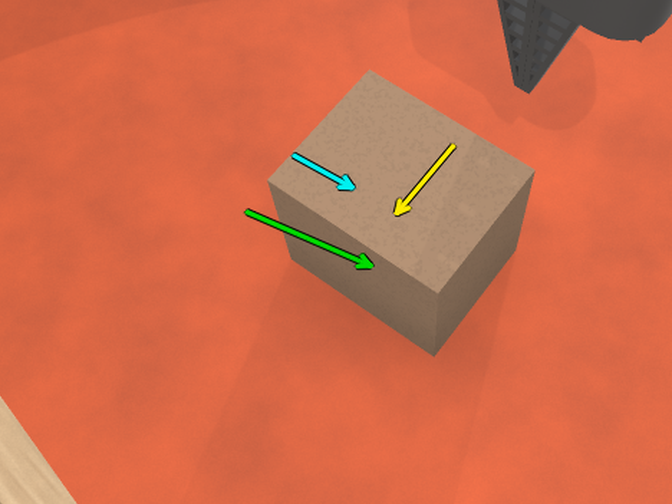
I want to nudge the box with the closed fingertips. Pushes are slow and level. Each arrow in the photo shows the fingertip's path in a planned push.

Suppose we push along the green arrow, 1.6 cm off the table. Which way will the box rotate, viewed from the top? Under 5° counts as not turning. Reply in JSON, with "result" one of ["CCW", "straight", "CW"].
{"result": "CCW"}
